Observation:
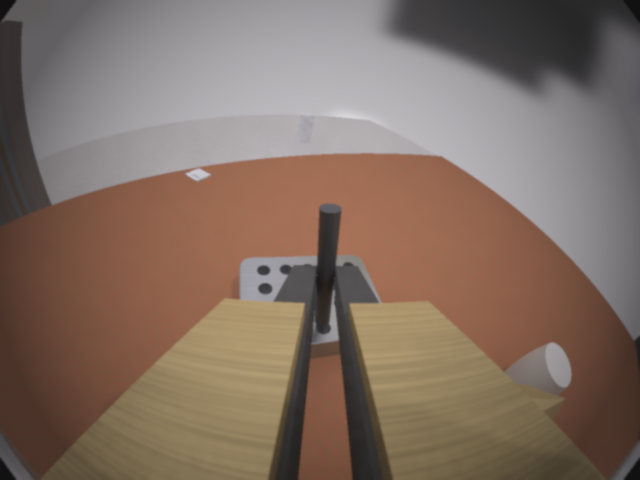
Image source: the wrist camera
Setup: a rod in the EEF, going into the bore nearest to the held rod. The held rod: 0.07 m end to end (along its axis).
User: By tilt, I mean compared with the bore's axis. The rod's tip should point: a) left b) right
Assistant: a

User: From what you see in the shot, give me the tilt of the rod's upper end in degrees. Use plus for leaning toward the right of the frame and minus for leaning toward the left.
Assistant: -9.9°

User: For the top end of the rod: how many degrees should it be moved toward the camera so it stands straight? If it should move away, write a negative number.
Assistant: +4.4°

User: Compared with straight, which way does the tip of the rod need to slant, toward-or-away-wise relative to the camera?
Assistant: Away from the camera

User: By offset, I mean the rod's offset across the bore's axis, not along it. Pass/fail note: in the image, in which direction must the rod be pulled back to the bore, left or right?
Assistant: Right

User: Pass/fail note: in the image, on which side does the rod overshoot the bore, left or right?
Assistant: Left

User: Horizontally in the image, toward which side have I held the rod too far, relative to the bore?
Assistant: The left.

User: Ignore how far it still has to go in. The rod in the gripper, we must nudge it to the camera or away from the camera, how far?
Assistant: Away from the camera, 1.8 mm.

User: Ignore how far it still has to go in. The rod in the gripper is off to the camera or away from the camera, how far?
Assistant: To the camera, 1.8 mm.
